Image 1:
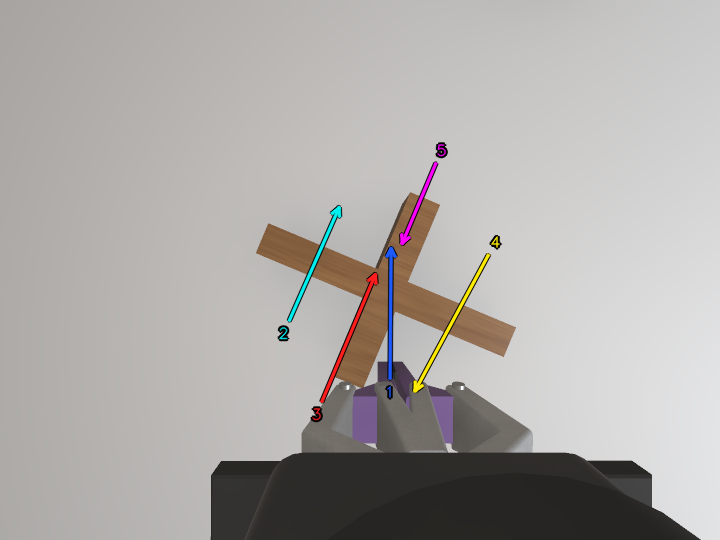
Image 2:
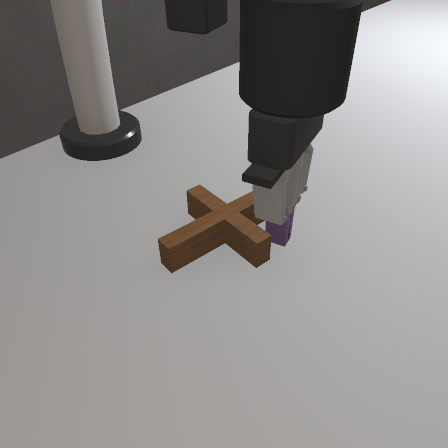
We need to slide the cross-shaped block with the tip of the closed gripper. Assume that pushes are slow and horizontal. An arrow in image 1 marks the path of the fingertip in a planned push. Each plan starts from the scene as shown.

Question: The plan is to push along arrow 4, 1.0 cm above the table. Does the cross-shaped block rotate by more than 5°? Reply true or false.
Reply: true

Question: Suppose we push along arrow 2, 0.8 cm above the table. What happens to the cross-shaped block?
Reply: It slides, and turns clockwise by about 40° (seen from above).
